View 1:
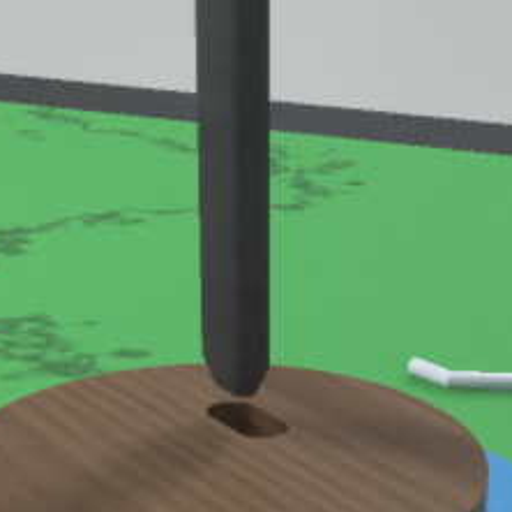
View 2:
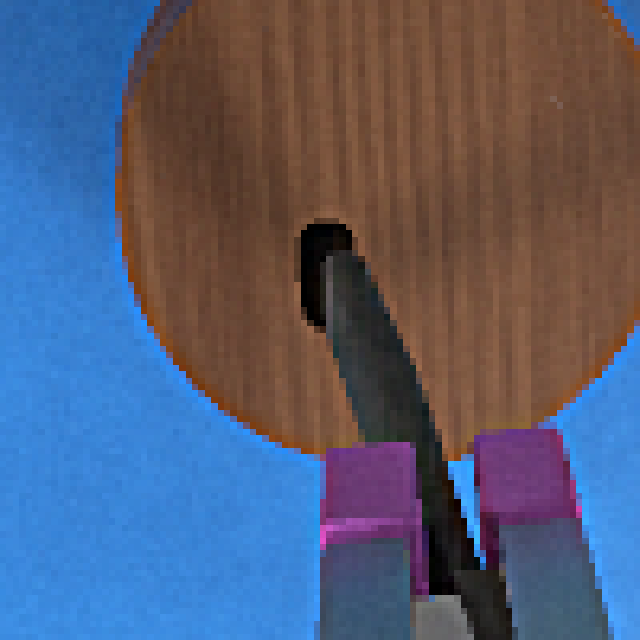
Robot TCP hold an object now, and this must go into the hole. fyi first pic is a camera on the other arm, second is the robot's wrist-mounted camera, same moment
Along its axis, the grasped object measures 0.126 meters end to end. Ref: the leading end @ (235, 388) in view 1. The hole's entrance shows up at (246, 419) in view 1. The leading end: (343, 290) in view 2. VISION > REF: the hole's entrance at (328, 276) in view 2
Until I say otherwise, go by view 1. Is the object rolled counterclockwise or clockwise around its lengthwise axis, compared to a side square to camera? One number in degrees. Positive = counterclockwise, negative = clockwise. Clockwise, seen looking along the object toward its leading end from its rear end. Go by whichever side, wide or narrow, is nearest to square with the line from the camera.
32
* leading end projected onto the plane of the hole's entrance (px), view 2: (339, 281)
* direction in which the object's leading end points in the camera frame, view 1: [-0.03, 0.90, 0.44]
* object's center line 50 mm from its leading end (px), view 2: (394, 418)
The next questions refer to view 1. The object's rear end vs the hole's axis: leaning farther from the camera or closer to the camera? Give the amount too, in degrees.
0°
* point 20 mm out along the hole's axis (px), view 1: (246, 276)
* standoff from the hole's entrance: 4.4 mm
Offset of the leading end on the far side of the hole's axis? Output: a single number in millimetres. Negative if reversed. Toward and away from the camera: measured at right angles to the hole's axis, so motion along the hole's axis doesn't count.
0.0
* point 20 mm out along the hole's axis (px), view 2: (344, 319)
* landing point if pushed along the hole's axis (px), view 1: (235, 419)
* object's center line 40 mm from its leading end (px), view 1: (232, 83)
